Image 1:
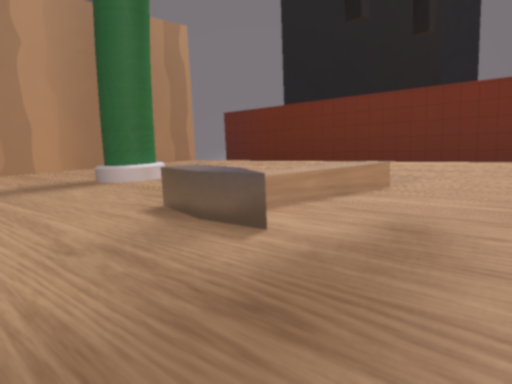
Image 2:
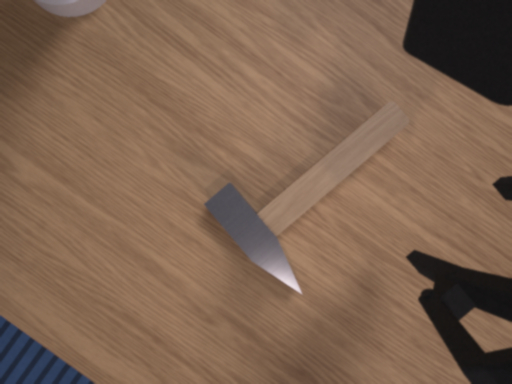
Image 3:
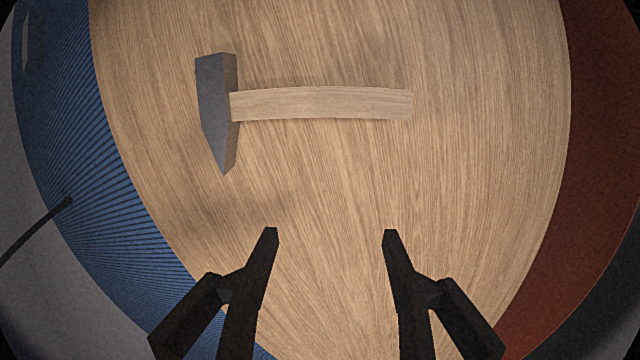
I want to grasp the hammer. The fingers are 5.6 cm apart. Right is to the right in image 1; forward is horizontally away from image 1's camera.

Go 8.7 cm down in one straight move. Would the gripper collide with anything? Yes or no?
No
